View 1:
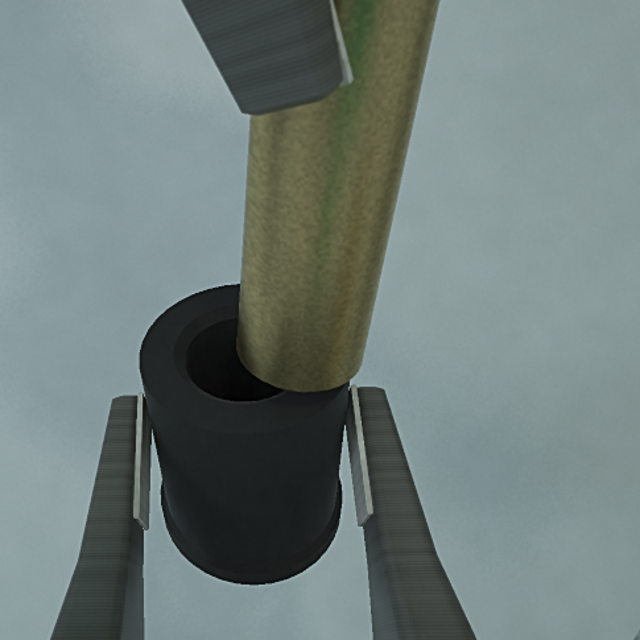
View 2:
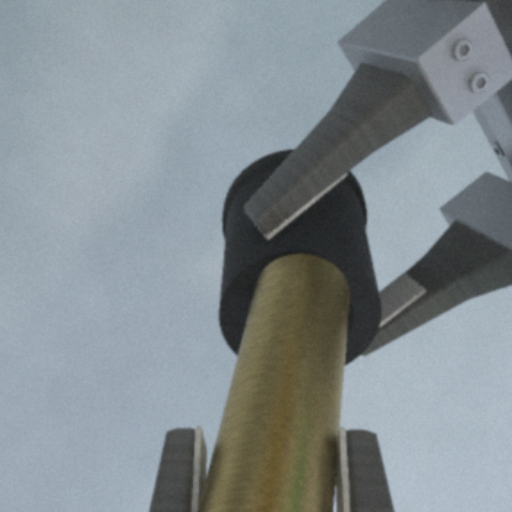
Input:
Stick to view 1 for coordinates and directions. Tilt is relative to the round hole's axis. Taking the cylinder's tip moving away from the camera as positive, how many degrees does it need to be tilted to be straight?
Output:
6°
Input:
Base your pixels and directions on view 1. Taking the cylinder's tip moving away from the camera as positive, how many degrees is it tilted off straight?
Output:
-6°
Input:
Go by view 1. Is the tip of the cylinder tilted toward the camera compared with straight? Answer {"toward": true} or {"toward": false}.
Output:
{"toward": true}
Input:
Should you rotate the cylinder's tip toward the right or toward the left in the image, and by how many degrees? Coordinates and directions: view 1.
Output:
Toward the right, 5°
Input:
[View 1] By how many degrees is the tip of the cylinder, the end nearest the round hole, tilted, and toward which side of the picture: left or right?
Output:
5° to the left
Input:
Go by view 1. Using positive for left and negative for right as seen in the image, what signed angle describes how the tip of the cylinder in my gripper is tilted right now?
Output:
5°
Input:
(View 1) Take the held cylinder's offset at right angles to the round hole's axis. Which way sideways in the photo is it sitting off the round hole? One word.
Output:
right
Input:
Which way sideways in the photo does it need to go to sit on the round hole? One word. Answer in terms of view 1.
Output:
left
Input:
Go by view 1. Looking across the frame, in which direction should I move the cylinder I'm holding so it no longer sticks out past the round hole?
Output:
To the left.
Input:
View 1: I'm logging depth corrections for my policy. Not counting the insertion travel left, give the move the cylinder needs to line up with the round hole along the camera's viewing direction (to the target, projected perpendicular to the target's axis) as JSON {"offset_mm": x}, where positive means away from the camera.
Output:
{"offset_mm": 6}
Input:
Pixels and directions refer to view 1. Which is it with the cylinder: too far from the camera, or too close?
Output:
Too close to the camera, 6 mm.
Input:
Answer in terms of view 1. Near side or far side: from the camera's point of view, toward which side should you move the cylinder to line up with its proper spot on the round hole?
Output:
Far side
